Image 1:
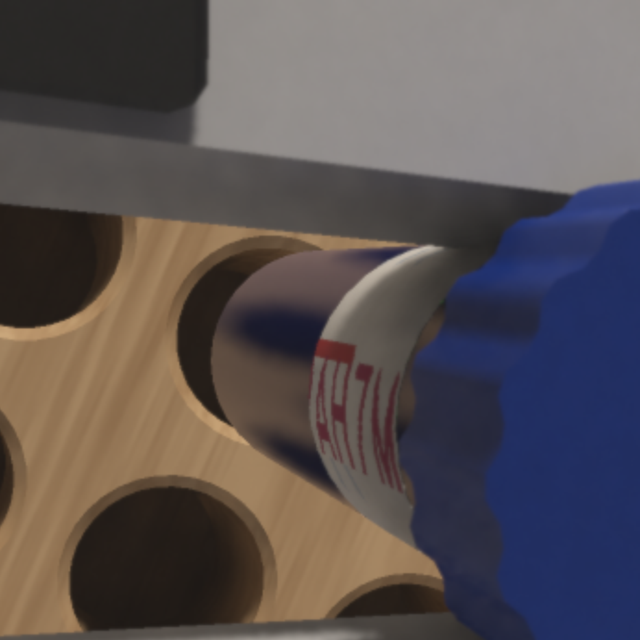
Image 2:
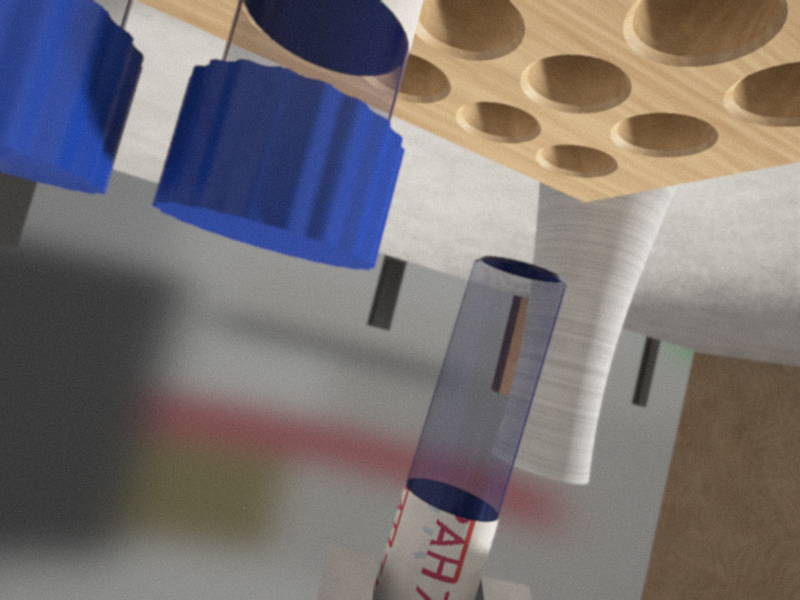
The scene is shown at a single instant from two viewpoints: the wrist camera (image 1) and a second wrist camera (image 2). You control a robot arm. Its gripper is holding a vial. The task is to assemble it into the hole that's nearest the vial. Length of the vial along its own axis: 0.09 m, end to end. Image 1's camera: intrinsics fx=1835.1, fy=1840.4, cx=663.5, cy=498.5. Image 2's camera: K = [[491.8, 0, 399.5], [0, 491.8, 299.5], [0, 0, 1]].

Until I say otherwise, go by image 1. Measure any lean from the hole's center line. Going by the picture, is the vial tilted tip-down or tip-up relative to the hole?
tip-up

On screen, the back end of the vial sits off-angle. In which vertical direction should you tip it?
Up

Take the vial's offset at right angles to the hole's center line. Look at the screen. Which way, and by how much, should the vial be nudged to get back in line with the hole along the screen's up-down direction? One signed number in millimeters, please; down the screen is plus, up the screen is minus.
-2.3 mm

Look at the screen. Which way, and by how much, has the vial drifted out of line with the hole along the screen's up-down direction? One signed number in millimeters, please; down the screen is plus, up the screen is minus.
+2.3 mm

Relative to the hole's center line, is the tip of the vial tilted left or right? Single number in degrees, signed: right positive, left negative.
0

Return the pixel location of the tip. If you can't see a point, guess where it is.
(321, 361)

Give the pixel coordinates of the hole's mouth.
(274, 342)

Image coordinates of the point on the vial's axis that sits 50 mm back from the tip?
(486, 403)

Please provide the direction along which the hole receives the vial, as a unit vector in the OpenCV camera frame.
[-0.36, -0.06, 0.93]

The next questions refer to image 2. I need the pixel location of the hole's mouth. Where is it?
(573, 86)

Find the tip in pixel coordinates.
(520, 269)

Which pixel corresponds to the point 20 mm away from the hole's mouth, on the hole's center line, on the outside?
(551, 182)

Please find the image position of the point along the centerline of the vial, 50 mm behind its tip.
(443, 526)

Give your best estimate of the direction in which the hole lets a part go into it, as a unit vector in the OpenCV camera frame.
[0.25, -0.97, 0.06]

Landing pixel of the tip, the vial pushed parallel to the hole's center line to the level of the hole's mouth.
(566, 78)

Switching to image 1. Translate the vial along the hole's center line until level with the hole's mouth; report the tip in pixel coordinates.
(251, 365)
